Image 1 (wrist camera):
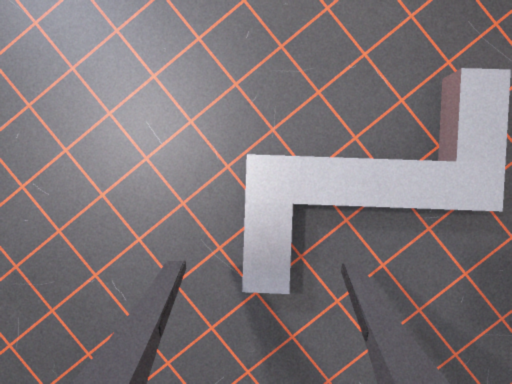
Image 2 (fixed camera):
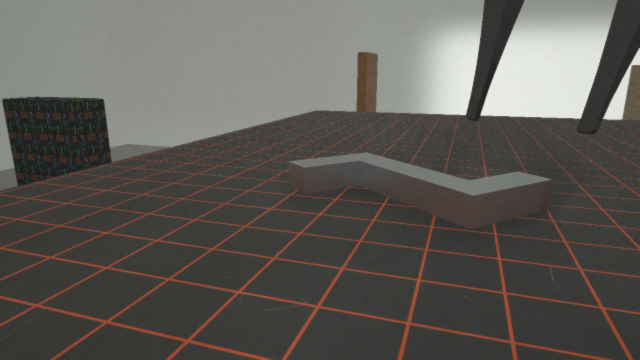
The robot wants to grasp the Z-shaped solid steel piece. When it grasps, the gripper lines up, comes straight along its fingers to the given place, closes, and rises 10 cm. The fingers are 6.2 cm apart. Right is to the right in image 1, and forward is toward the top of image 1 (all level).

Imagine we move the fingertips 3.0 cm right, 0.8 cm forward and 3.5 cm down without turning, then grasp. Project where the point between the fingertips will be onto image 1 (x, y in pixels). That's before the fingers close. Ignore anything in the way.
(324, 232)

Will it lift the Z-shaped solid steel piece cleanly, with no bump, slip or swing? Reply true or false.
false

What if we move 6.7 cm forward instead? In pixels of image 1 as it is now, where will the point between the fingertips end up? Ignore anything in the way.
(263, 96)
